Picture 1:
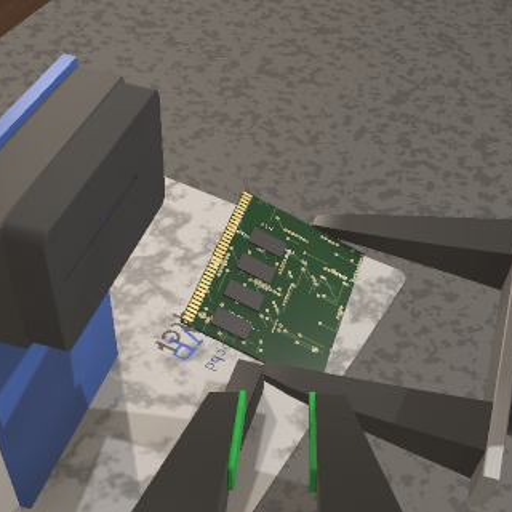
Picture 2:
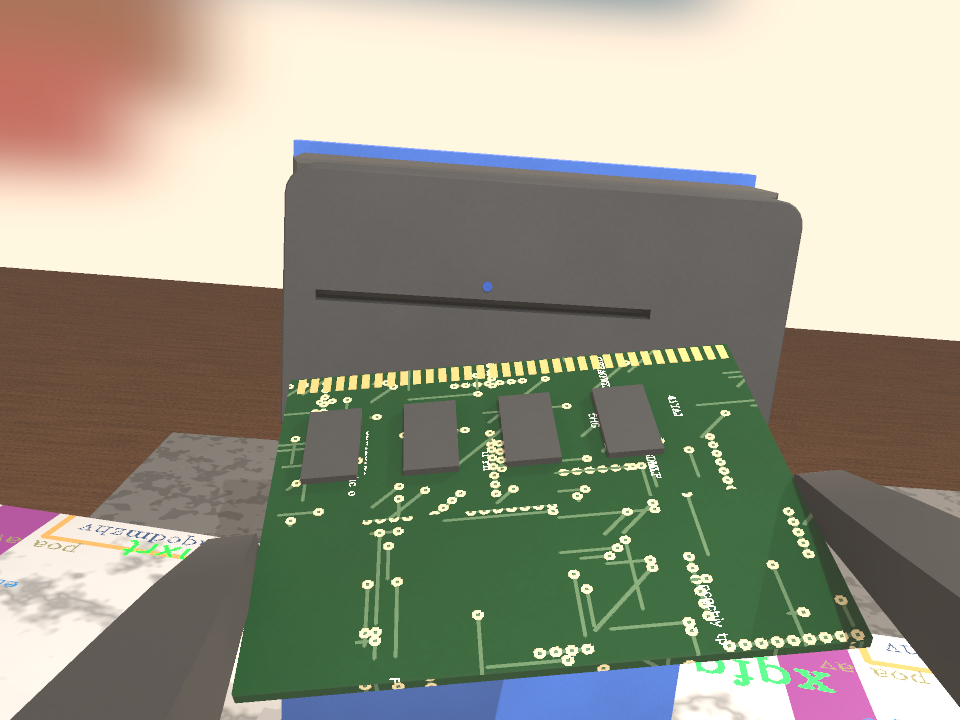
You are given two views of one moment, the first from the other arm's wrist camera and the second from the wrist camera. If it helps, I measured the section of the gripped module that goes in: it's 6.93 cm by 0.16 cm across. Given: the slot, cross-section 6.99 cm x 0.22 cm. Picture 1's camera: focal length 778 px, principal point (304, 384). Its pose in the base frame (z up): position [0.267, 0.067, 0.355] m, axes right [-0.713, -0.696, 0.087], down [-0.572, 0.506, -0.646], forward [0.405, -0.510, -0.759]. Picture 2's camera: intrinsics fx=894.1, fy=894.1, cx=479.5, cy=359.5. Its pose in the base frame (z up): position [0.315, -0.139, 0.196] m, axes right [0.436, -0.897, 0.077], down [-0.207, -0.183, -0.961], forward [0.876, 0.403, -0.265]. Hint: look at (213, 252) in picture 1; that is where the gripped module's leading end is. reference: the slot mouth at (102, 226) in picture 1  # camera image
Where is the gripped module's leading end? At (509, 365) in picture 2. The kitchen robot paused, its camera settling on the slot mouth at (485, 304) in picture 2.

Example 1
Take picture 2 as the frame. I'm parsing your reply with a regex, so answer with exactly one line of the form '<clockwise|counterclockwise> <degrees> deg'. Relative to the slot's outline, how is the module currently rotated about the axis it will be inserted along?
counterclockwise 9 deg
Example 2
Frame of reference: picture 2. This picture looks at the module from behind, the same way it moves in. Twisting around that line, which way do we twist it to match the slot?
Clockwise.
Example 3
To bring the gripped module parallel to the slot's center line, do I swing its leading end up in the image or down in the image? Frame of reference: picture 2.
down
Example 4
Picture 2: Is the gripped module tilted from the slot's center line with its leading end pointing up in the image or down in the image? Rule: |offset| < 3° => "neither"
up
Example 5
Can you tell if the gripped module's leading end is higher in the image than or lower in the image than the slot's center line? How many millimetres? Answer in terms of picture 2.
0.0 mm
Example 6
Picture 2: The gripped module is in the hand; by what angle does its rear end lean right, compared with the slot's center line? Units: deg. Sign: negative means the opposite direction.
-1
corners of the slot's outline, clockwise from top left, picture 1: (135, 175), (136, 179), (64, 284), (63, 280)
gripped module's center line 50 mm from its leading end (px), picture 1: (327, 310)
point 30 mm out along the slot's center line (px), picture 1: (175, 243)
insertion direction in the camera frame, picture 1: [-0.97, -0.24, 0.09]
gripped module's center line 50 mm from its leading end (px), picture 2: (547, 623)
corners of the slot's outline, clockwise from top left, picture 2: (319, 289), (647, 309), (645, 319), (319, 300)
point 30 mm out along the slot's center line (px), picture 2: (499, 341)
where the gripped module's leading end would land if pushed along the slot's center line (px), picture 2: (486, 304)
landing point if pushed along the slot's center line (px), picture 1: (102, 226)
